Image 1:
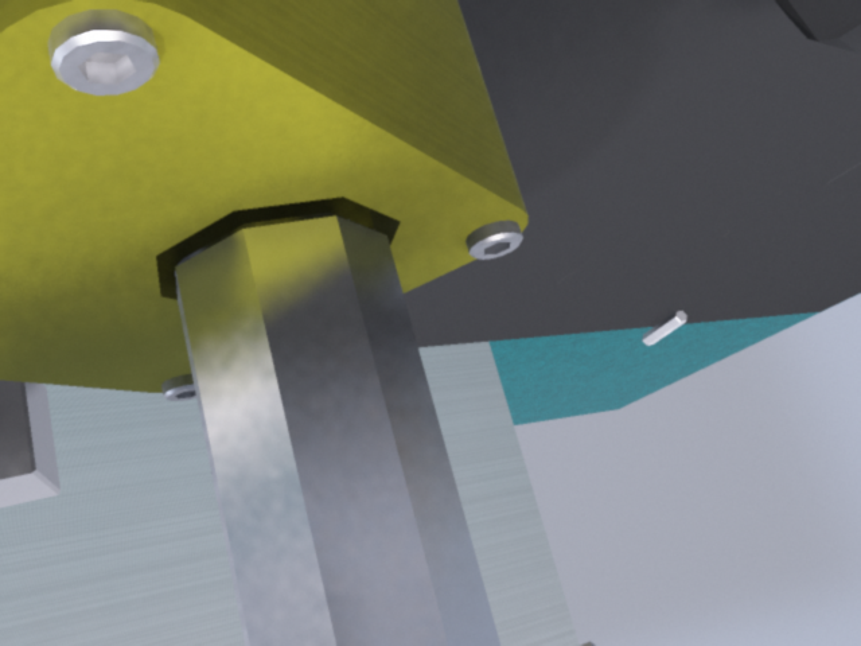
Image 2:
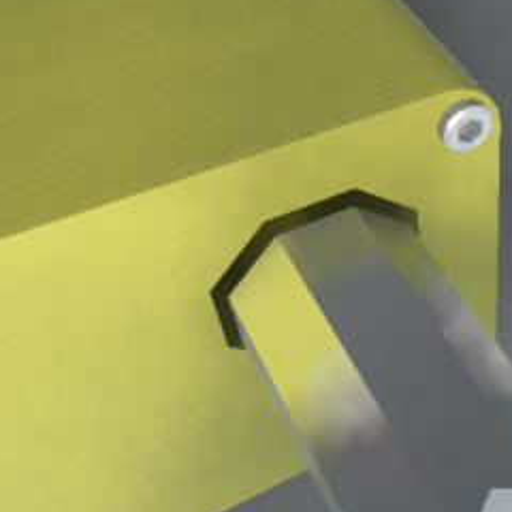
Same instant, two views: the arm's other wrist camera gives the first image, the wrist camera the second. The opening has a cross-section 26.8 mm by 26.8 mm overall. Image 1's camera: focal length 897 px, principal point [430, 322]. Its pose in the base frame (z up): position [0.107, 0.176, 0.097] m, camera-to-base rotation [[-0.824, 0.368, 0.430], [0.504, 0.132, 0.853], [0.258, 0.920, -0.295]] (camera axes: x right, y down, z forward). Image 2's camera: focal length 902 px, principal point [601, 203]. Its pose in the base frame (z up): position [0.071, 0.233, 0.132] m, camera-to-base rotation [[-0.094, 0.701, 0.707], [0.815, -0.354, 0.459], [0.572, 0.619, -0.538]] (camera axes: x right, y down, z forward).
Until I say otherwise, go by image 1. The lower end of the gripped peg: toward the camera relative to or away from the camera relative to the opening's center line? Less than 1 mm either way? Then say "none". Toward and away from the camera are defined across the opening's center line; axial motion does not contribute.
none
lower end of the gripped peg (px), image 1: [279, 260]
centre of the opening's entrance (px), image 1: [279, 259]
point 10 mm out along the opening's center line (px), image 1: [298, 340]
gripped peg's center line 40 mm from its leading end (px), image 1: [364, 619]
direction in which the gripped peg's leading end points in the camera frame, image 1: [-0.26, -0.92, 0.29]
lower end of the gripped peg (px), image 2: [324, 278]
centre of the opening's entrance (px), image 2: [324, 277]
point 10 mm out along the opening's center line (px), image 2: [357, 331]
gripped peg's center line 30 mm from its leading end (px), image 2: [437, 459]
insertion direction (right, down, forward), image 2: [-0.57, -0.62, 0.54]
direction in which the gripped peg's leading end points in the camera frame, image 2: [-0.58, -0.62, 0.54]
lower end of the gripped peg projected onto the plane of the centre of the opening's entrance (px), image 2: [323, 277]
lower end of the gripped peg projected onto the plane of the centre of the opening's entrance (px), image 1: [279, 259]
